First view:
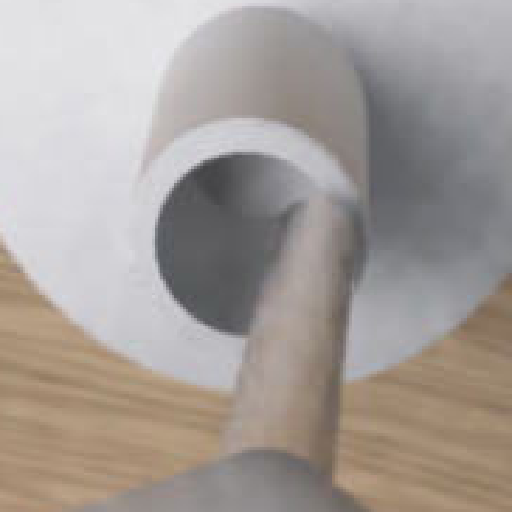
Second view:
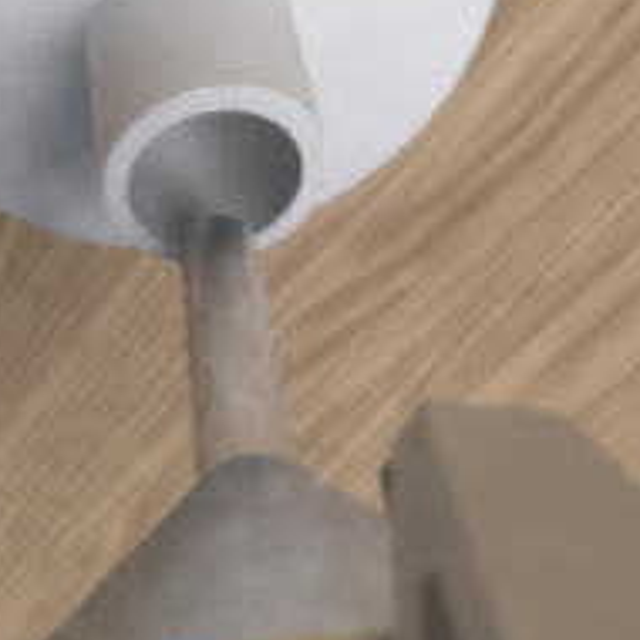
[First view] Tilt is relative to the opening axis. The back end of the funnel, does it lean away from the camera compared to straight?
Yes
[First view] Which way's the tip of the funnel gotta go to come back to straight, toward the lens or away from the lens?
Away
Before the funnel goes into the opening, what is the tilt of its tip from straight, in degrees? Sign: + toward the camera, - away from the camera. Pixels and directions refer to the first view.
+4°
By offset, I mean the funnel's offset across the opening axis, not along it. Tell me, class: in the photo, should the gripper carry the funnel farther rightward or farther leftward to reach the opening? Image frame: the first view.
It should carry it farther leftward.
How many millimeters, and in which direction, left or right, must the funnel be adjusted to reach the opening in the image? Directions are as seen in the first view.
6 mm, left
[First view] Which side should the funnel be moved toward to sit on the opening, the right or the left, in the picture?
left
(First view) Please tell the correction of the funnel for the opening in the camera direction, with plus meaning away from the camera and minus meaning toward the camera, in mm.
+3 mm
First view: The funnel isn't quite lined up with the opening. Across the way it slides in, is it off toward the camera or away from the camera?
toward
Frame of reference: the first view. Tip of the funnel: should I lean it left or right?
Left.
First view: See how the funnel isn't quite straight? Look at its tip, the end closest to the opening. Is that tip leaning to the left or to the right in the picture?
Right
